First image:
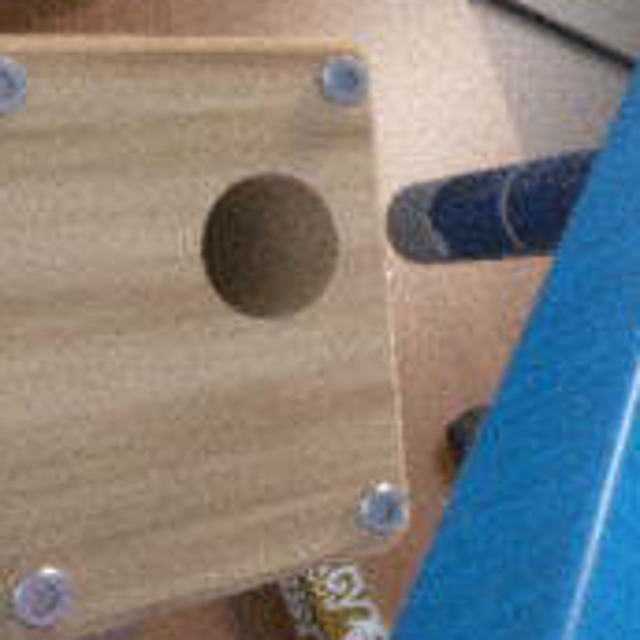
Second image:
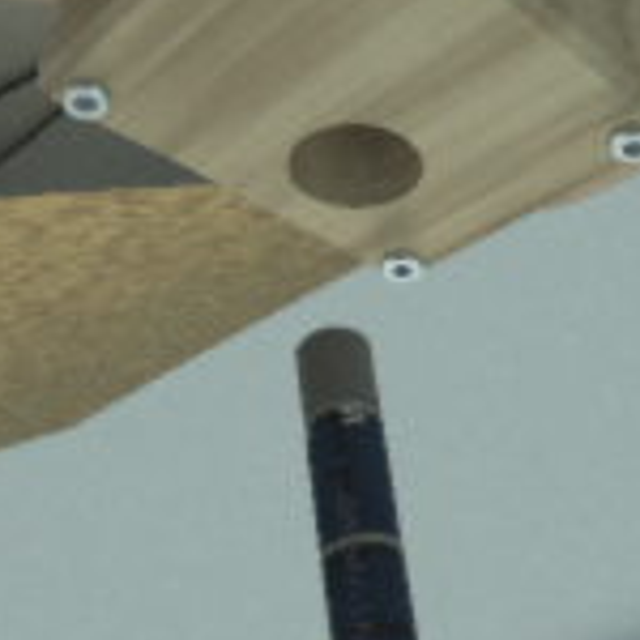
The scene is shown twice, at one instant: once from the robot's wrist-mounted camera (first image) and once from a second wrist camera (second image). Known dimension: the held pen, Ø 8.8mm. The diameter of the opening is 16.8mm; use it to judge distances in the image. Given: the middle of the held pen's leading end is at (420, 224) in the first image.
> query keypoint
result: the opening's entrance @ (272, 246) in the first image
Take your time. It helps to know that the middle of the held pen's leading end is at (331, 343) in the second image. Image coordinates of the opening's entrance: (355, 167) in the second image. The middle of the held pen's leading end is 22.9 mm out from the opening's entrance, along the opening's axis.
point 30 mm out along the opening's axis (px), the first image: (423, 238)
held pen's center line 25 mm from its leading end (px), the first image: (532, 209)
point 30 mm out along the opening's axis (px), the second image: (348, 380)
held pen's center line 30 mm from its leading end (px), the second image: (365, 576)
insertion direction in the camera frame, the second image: [0.00, -0.94, 0.33]
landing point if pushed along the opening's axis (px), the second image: (337, 188)
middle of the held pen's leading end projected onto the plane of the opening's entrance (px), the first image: (307, 231)
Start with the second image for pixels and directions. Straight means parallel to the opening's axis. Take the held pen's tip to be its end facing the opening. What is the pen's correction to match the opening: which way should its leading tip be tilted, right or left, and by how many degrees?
Right, 8 degrees
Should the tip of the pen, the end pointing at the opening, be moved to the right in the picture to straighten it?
Yes
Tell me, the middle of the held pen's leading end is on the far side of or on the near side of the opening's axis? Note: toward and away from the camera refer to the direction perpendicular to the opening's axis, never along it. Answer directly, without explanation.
far side
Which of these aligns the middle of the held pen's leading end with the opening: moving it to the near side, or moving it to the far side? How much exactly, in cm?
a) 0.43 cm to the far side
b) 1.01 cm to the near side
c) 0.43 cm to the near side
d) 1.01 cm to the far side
c
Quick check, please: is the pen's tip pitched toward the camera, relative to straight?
No
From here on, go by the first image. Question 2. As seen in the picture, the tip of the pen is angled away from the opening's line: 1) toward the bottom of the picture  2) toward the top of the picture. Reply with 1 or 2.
1
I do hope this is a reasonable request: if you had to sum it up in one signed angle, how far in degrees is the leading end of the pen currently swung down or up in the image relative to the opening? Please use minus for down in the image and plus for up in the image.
-2°
